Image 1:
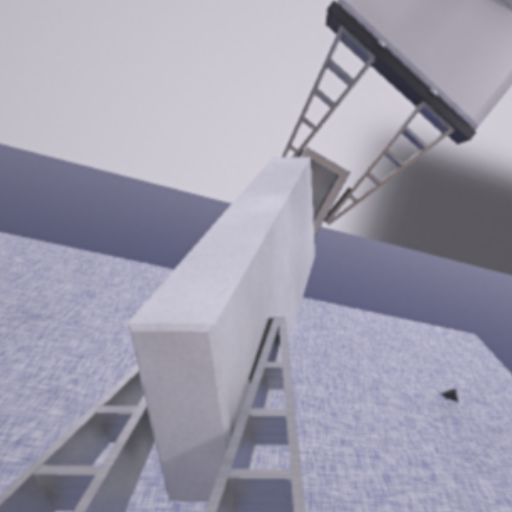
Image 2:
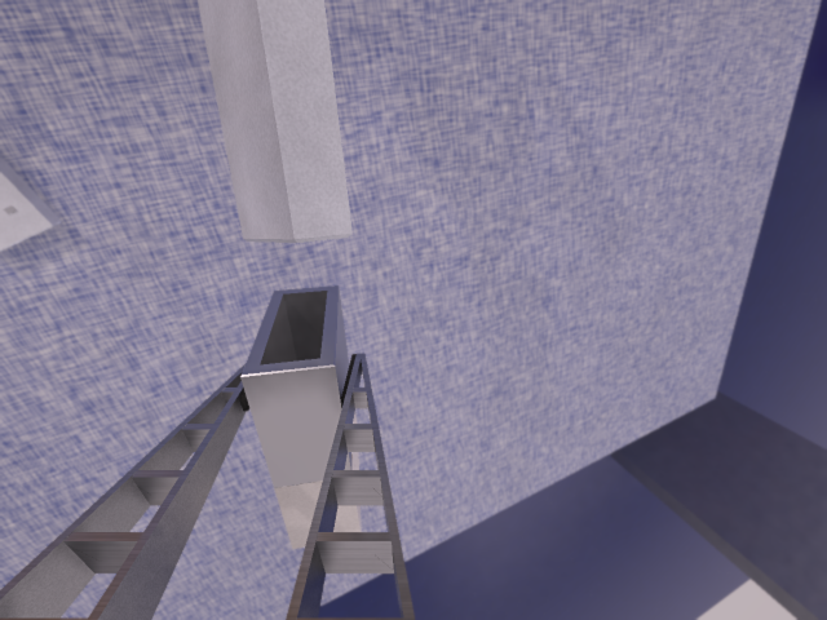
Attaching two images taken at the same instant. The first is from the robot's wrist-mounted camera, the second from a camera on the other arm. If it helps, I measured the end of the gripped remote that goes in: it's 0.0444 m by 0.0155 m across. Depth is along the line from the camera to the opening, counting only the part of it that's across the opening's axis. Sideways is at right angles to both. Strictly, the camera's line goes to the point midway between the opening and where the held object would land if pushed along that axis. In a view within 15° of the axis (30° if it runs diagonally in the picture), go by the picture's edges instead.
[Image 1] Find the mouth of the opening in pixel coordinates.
(302, 207)
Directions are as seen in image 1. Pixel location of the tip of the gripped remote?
(295, 207)
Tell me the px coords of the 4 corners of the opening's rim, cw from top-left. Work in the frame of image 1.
(309, 158), (339, 175), (295, 255), (265, 239)
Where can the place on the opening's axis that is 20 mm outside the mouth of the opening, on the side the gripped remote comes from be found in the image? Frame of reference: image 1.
(300, 211)
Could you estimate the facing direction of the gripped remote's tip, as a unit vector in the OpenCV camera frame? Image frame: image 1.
[-0.01, -0.42, 0.91]
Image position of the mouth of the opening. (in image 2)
(299, 321)
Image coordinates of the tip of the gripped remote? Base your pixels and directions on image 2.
(292, 239)
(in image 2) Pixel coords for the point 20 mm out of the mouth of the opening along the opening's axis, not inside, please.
(287, 264)
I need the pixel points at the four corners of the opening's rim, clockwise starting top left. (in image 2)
(283, 294), (327, 290), (320, 358), (259, 364)
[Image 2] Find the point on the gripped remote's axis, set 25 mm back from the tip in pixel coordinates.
(277, 148)
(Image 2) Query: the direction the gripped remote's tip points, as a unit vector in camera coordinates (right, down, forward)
[0.08, 0.96, 0.25]
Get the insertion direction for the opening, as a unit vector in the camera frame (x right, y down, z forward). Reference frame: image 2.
[0.01, 0.88, 0.48]
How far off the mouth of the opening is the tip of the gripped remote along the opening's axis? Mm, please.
27.8 mm
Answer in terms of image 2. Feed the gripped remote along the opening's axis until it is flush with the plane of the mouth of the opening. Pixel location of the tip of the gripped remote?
(307, 322)
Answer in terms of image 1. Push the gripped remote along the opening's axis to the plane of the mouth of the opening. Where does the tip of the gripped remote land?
(298, 203)
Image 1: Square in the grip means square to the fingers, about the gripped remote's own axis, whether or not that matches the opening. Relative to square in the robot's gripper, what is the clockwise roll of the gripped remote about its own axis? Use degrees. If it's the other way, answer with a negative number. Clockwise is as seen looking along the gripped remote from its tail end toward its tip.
0
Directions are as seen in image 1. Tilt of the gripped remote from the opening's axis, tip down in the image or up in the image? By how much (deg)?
13° up
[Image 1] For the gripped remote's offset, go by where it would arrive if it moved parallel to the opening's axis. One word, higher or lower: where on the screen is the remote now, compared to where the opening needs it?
higher
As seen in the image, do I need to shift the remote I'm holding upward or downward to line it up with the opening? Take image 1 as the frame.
downward
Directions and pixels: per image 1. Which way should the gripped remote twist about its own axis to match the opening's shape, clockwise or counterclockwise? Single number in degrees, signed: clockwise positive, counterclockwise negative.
30
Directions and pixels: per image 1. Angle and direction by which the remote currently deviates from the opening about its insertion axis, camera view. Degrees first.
30° counterclockwise
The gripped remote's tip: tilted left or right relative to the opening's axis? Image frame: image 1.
Right
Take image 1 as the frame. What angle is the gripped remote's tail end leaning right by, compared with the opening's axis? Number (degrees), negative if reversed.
-6
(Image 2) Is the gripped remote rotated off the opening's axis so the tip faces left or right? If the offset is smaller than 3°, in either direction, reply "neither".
neither
